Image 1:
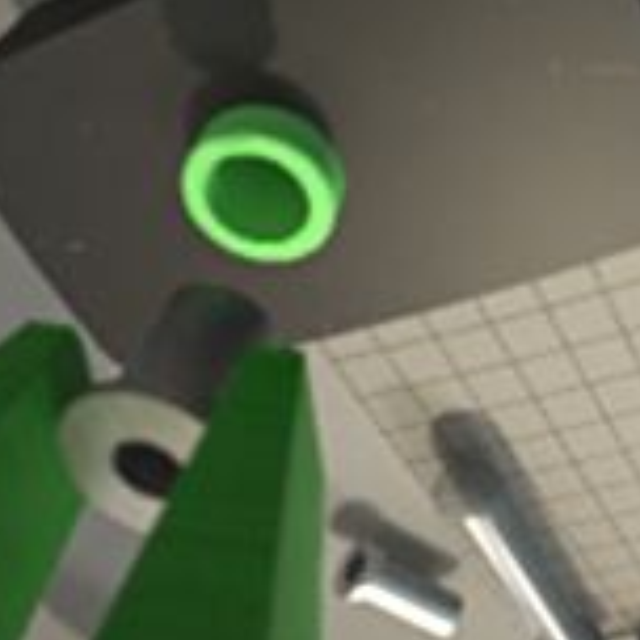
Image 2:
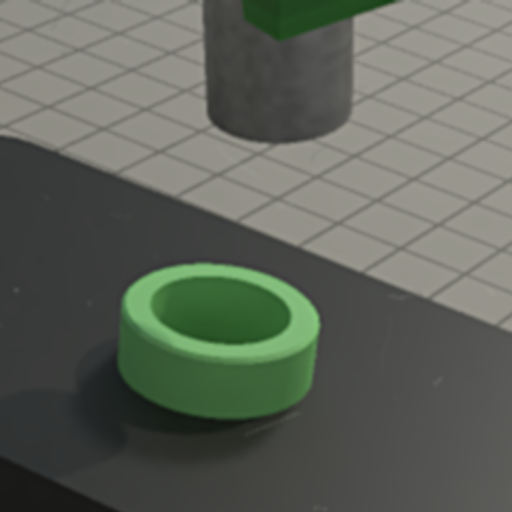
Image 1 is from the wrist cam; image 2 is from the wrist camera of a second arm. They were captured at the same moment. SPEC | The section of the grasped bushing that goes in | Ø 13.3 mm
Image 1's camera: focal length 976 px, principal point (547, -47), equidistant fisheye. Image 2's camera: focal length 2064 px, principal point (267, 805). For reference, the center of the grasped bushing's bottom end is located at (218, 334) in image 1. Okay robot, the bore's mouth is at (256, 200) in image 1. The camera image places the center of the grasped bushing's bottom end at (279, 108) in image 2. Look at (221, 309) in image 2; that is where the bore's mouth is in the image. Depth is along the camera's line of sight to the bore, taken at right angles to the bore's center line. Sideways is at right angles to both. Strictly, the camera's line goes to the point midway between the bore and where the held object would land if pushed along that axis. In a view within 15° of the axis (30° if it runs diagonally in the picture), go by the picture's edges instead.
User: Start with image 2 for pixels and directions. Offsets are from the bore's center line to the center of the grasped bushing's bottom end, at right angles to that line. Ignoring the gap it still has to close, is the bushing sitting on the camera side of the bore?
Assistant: No

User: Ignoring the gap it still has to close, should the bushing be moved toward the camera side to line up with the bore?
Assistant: Yes

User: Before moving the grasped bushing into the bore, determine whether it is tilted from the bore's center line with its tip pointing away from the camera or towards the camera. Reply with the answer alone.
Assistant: away

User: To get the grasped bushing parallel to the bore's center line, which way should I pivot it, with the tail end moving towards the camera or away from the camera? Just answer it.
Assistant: away

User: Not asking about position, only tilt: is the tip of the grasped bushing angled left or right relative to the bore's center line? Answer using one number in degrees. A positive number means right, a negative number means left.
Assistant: 7

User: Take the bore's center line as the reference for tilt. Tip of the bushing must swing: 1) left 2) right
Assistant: 1

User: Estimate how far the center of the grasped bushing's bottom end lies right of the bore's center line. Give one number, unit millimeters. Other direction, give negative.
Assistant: 3.3

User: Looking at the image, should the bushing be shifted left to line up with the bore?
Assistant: Yes
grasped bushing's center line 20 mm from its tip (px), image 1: (157, 455)
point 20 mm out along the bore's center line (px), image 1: (208, 310)
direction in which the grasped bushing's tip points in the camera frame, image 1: [0.00, -0.22, 0.98]
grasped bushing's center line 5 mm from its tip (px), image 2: (278, 54)
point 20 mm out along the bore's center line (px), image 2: (242, 106)
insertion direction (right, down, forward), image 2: [-0.11, 0.75, 0.66]
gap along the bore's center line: 19.2 mm
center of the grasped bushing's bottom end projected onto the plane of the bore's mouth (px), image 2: (257, 300)
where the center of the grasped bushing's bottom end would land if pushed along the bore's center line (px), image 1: (261, 228)
